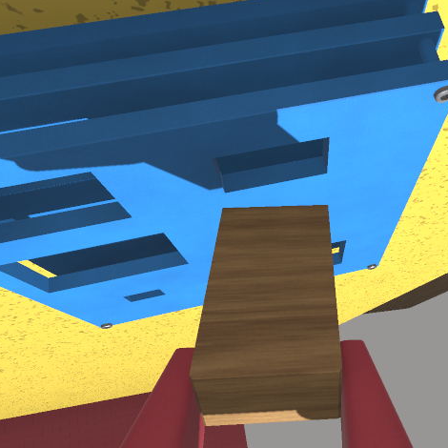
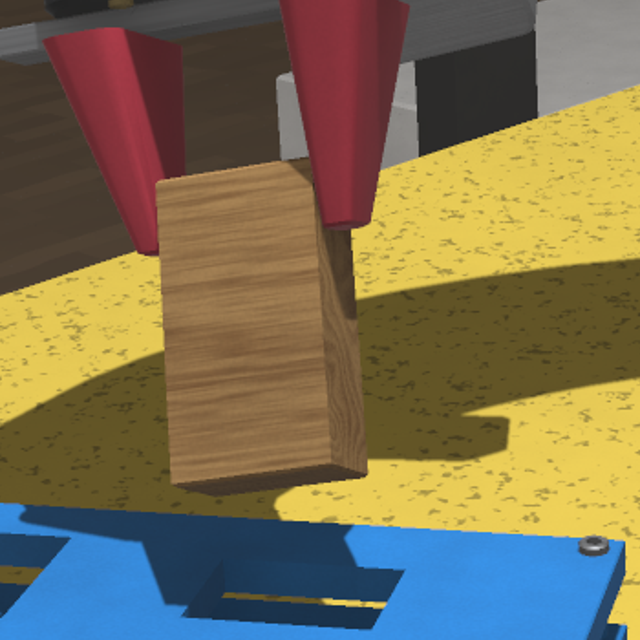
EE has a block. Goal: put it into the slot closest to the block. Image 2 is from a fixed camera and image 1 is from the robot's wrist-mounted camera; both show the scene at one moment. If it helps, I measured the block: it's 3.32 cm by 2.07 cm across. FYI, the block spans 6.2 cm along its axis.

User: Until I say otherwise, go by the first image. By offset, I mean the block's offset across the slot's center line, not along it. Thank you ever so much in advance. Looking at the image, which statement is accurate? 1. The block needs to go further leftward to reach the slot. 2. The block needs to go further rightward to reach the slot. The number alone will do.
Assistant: 2
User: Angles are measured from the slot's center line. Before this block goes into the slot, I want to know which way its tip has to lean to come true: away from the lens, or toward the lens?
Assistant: Toward the lens
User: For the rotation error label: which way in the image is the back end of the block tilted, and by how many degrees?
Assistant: Left, 9°
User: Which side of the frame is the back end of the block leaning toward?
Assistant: Left
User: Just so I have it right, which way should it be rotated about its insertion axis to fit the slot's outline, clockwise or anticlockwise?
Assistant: Anticlockwise
